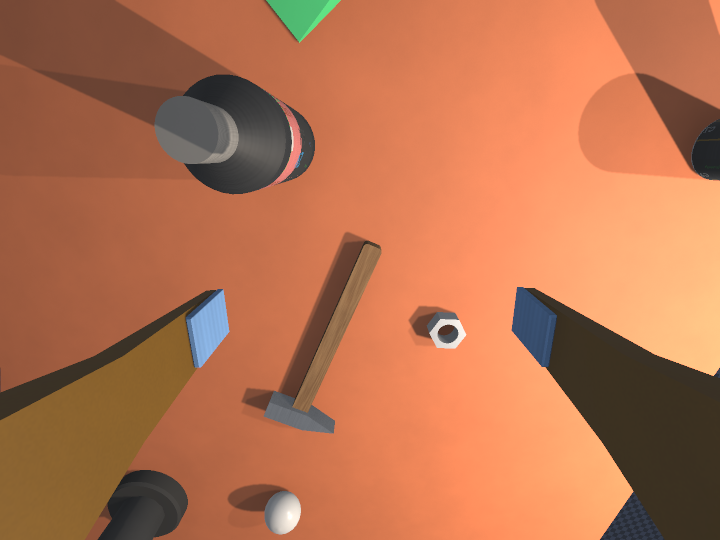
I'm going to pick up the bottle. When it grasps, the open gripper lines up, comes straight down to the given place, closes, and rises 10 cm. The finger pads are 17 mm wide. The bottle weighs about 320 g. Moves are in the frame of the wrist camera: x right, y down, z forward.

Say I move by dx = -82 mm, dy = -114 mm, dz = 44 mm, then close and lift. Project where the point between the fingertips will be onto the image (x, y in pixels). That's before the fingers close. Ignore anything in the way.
(200, 69)

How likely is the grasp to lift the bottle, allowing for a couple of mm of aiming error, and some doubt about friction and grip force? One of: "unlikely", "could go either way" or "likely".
unlikely
